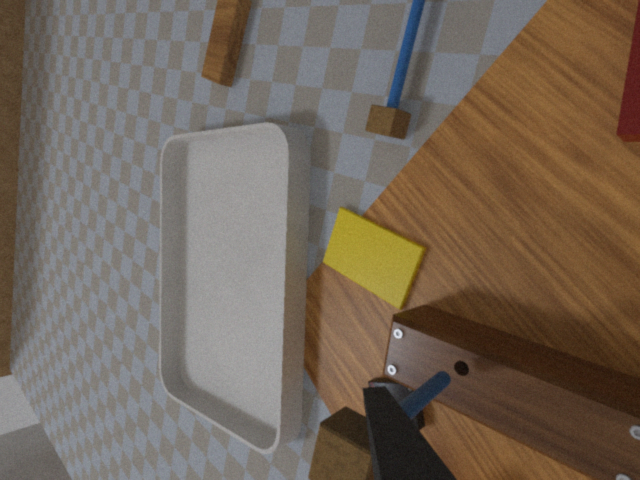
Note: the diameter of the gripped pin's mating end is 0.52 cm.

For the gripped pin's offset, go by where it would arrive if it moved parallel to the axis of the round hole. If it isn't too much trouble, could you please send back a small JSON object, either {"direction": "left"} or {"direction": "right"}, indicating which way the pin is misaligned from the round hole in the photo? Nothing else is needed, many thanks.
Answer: {"direction": "left"}
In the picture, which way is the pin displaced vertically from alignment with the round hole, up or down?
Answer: Down
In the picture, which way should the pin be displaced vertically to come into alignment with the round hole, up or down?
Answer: Up
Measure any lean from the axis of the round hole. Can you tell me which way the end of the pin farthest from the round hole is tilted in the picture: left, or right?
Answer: Right
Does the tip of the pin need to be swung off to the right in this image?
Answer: Yes.
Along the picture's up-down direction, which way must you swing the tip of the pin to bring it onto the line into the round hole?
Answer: Upward
